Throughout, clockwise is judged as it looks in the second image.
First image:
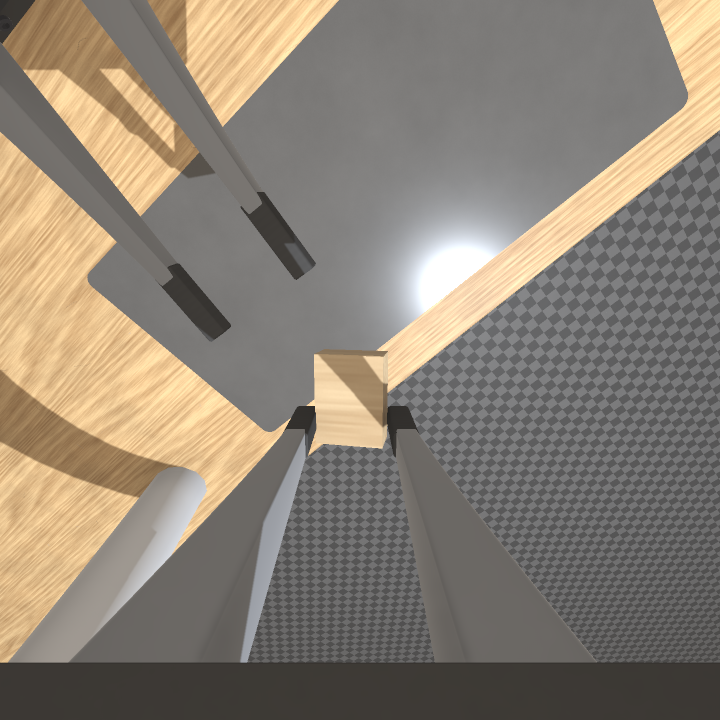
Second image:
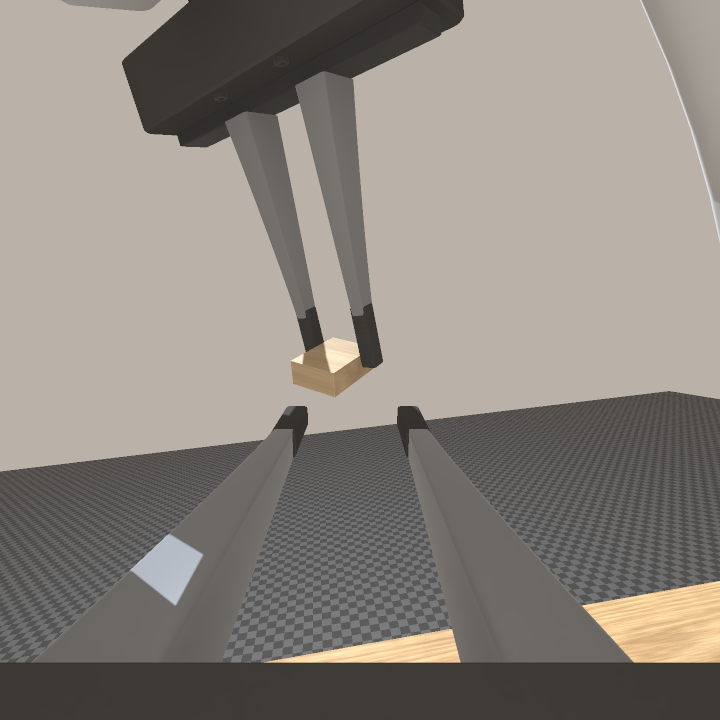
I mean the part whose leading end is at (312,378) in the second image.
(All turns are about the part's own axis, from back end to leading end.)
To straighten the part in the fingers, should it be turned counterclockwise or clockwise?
Counterclockwise
